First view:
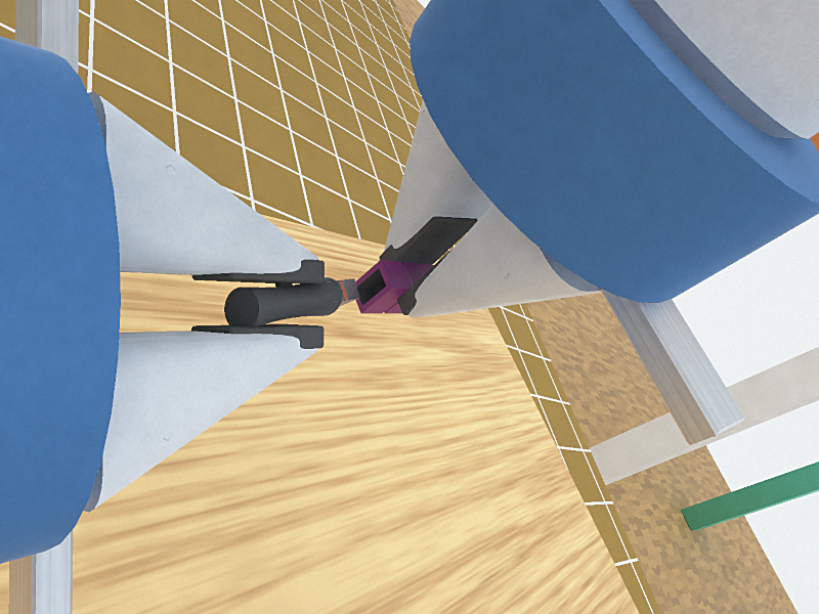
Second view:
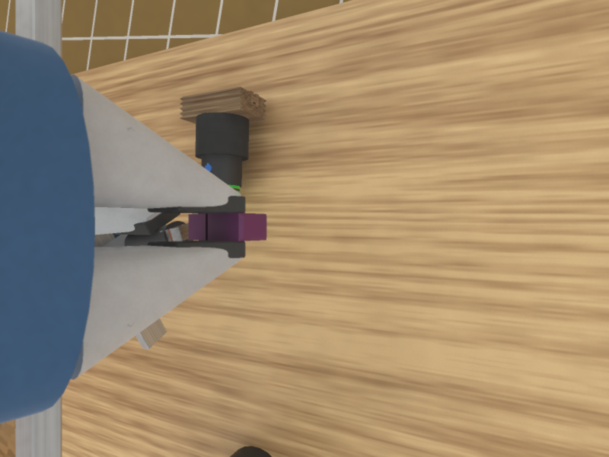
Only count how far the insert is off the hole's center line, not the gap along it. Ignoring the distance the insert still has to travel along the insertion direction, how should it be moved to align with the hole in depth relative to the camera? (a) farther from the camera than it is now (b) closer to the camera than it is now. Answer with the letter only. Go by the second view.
b
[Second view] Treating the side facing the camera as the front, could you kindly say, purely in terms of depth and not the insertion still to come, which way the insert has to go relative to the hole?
Toward the front
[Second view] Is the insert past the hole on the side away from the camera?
Yes
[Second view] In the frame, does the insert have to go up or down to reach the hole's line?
It has to go up in the frame.
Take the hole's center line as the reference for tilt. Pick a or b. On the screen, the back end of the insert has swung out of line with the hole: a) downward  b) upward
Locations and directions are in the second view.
a
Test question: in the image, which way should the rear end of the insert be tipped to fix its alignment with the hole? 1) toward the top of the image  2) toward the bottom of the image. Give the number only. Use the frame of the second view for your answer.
1
